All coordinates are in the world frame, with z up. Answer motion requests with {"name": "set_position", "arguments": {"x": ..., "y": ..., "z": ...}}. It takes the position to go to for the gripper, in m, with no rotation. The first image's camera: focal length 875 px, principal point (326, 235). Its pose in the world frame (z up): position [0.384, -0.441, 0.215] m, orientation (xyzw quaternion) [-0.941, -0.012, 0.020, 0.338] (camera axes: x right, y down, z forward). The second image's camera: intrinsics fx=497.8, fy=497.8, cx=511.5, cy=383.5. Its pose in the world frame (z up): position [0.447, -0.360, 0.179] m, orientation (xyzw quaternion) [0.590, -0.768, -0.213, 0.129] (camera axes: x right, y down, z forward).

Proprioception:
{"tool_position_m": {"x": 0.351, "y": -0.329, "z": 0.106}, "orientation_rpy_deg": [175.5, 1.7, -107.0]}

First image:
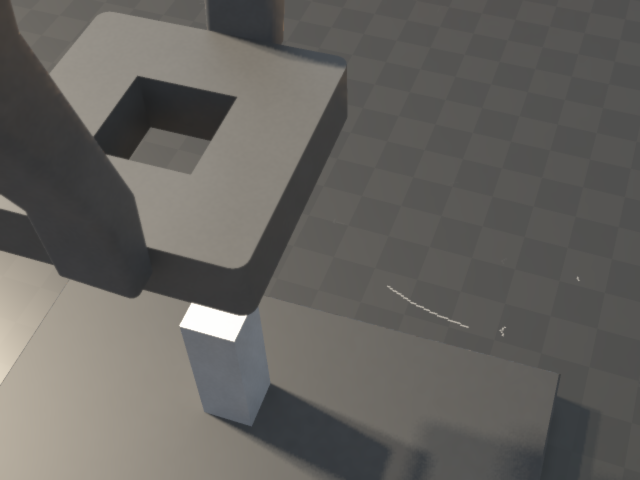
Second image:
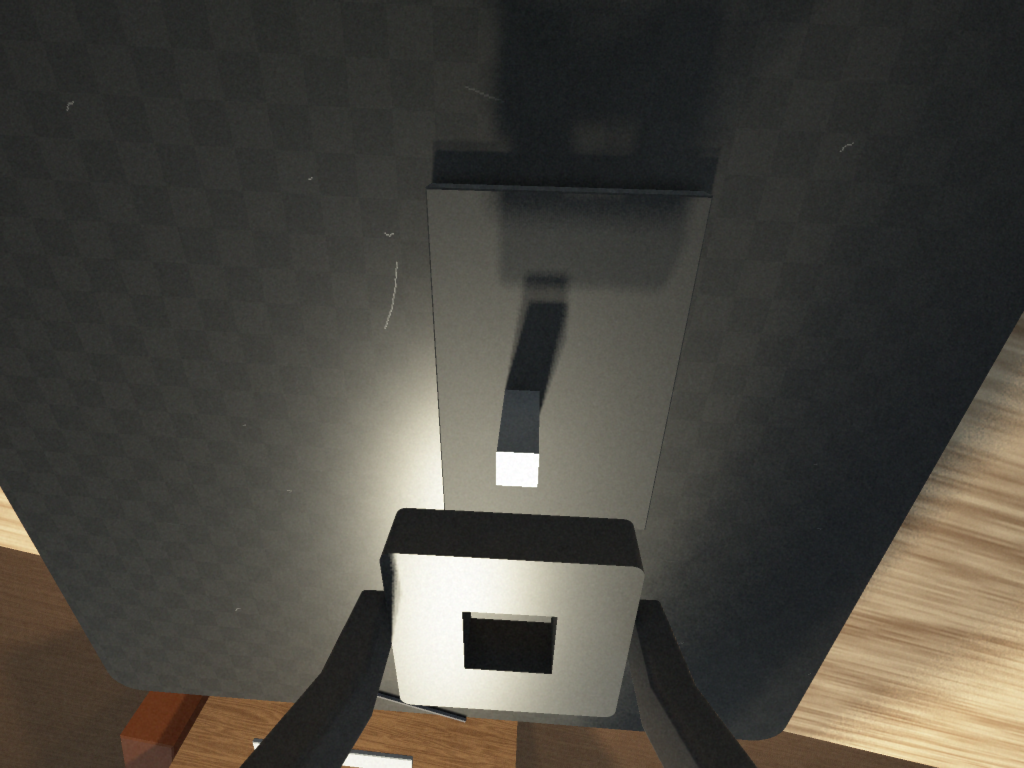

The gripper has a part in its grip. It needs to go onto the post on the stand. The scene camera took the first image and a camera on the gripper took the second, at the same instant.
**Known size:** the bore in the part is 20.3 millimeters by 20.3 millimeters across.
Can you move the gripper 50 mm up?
{"name": "set_position", "arguments": {"x": 0.351, "y": -0.329, "z": 0.156}}
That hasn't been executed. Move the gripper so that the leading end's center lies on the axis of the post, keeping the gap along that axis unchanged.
{"name": "set_position", "arguments": {"x": 0.354, "y": -0.329, "z": 0.106}}
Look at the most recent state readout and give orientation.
[175.5, 1.7, -107.0]
